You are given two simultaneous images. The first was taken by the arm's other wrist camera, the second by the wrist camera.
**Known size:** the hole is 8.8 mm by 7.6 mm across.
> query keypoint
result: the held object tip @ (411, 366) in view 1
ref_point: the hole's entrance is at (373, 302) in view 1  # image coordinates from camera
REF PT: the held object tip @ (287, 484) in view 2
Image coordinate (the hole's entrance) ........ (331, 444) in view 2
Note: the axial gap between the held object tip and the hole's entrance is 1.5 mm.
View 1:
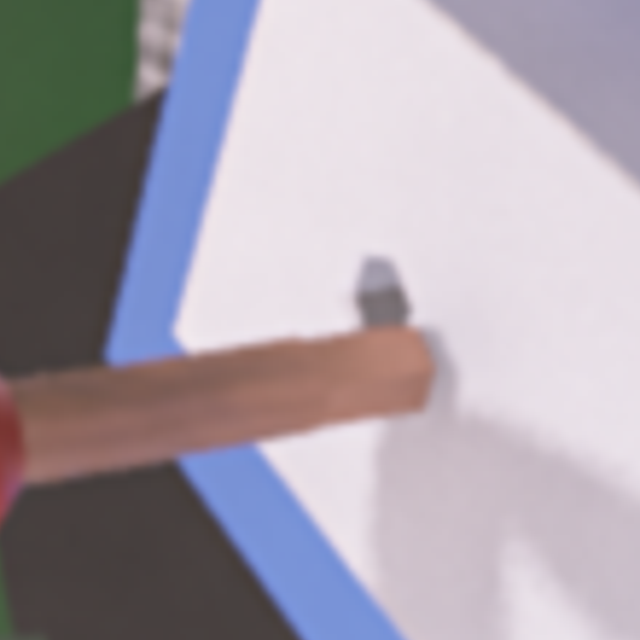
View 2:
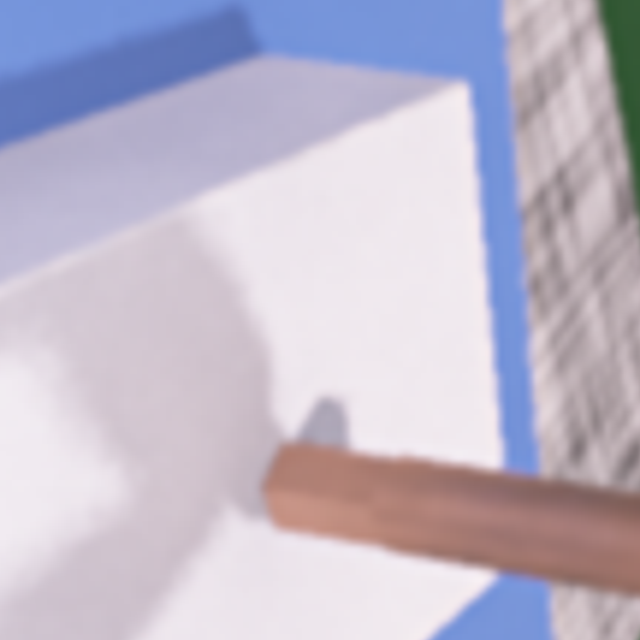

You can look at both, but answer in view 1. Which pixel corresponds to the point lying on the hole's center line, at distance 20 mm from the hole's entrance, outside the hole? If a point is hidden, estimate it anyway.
(161, 340)
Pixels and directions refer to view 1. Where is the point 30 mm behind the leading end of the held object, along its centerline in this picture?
(70, 424)
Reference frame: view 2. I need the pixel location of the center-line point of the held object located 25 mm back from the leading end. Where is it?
(573, 533)
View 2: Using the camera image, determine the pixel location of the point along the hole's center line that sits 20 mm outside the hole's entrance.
(544, 485)
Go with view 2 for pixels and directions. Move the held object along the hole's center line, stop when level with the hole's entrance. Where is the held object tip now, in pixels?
(271, 481)
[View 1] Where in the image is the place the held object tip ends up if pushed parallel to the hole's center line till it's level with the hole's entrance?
(426, 363)
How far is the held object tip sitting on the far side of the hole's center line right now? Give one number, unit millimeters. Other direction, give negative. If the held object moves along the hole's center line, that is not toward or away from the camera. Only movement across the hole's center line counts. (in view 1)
-6
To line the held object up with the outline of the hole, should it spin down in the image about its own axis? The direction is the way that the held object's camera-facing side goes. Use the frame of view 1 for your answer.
yes
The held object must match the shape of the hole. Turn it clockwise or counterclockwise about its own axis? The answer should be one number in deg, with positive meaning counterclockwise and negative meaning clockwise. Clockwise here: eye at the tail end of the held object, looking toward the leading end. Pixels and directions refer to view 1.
-7
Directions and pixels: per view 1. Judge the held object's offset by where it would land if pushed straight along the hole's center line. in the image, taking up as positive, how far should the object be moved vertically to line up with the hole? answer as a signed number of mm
+6 mm
